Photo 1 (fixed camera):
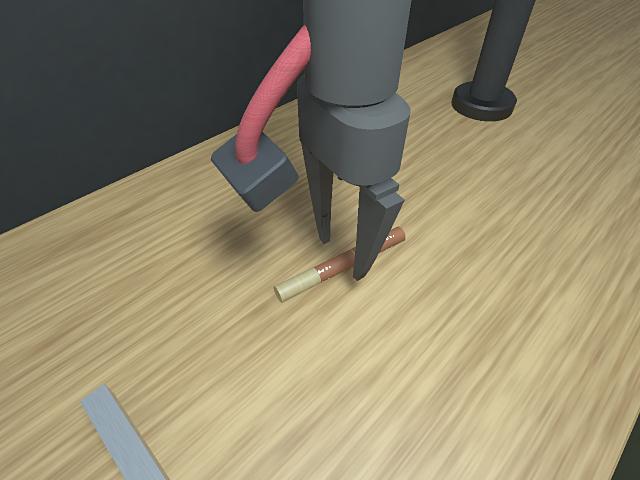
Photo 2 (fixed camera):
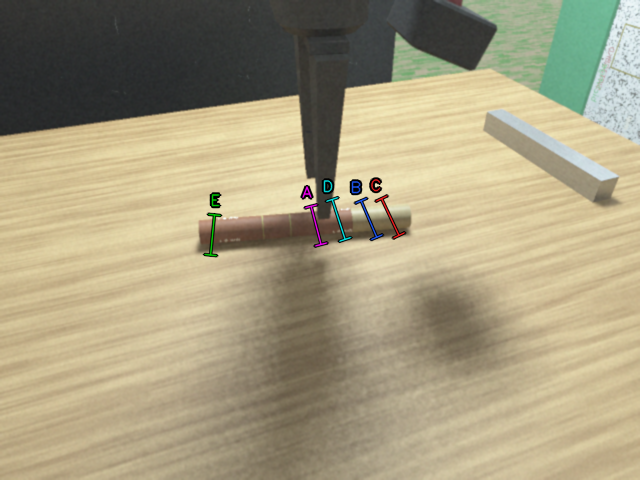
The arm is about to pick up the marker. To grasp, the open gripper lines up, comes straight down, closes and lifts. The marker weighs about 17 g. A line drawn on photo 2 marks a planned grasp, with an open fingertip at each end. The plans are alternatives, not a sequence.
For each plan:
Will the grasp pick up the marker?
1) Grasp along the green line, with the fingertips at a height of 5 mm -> Yes
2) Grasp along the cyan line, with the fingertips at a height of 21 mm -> No
